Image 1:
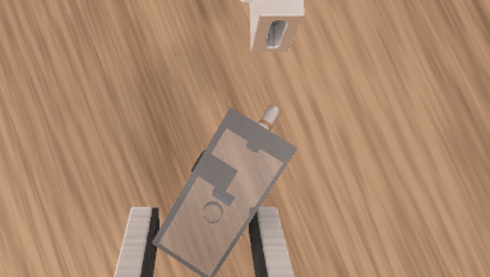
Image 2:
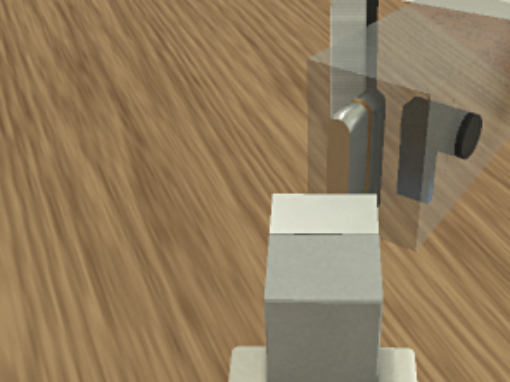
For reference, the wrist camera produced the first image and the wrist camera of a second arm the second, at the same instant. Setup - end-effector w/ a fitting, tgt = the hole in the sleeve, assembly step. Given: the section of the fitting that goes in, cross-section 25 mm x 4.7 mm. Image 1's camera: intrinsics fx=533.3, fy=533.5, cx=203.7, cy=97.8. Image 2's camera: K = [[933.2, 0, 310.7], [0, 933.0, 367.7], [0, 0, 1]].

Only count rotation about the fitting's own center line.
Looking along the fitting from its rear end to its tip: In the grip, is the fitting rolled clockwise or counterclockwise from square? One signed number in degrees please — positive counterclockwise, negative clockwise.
0

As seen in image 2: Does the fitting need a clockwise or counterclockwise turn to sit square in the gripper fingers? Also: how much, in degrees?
0 degrees
